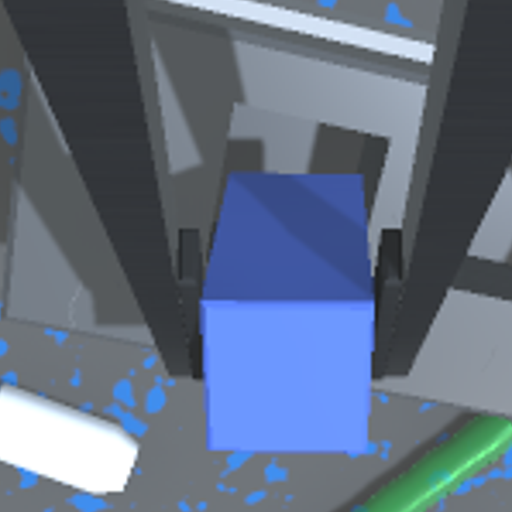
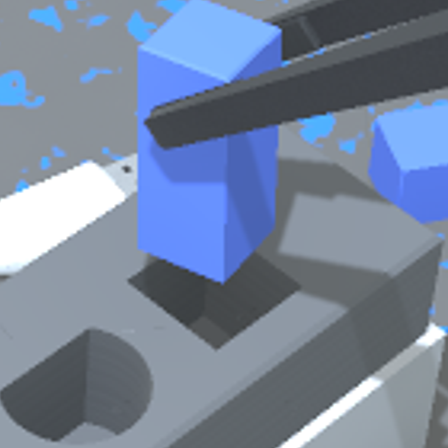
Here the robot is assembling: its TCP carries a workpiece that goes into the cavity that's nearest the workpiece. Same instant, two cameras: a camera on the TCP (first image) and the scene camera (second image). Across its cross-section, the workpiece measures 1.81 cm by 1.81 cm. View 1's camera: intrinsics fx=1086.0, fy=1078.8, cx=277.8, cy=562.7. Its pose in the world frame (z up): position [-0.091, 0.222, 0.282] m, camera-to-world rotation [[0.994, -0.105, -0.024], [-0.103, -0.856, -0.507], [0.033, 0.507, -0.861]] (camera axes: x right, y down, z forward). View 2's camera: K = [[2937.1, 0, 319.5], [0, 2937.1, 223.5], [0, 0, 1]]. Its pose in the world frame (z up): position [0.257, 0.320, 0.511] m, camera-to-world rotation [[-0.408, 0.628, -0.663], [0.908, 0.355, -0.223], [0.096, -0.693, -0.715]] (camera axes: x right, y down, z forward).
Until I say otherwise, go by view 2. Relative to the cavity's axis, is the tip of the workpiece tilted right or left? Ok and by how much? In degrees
3.3° right
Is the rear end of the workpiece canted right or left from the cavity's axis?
left
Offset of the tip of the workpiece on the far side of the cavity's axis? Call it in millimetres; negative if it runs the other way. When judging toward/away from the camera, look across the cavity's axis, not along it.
+1.8
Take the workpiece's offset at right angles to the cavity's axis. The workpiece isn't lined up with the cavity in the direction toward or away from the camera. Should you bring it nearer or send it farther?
Nearer
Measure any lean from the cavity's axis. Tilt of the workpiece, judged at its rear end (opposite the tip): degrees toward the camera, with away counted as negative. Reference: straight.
-6.0°
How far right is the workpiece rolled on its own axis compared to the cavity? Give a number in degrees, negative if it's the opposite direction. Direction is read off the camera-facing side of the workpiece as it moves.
+12.4
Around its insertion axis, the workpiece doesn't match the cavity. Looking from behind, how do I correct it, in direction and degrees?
Clockwise by 12.4°
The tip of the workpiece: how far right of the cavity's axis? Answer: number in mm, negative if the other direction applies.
-2.4
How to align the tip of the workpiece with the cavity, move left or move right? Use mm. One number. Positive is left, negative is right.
-2.4
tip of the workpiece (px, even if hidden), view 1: [295, 236]
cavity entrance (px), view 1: [295, 201]
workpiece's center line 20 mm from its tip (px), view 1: [292, 290]
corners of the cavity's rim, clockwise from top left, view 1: [234, 102], [391, 138], [351, 291], [205, 261]
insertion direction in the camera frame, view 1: [-0.03, -0.51, 0.86]
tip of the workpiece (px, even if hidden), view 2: [206, 240]
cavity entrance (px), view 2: [214, 284]
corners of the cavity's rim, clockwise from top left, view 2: [125, 281], [213, 220], [303, 286], [216, 350]
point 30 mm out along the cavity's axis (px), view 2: [226, 169]
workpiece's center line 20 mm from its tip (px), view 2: [208, 155]
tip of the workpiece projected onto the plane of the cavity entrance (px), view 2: [202, 275]
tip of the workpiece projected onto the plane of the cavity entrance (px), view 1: [292, 221]
